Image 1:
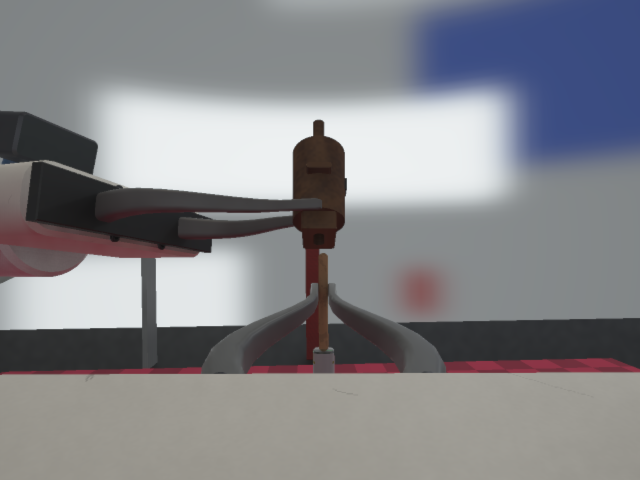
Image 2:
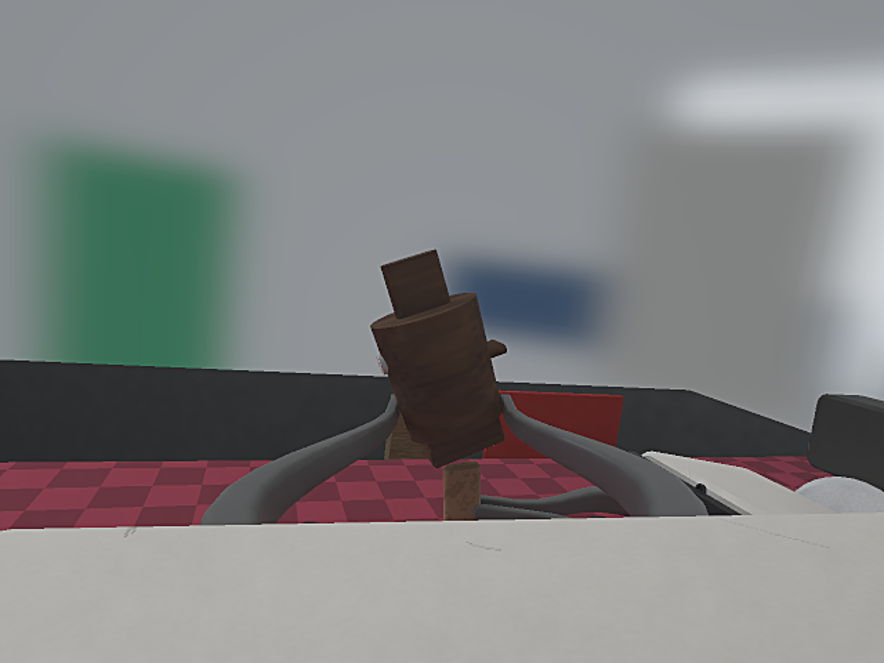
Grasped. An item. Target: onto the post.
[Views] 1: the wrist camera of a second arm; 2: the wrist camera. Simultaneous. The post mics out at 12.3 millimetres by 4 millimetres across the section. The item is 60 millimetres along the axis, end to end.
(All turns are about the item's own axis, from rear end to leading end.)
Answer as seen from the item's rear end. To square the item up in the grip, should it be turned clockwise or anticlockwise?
clockwise
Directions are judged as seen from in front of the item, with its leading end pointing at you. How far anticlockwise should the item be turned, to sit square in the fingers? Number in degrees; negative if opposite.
18
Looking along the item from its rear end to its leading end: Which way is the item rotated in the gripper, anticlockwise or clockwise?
anticlockwise
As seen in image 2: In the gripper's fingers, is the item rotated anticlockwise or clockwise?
anticlockwise
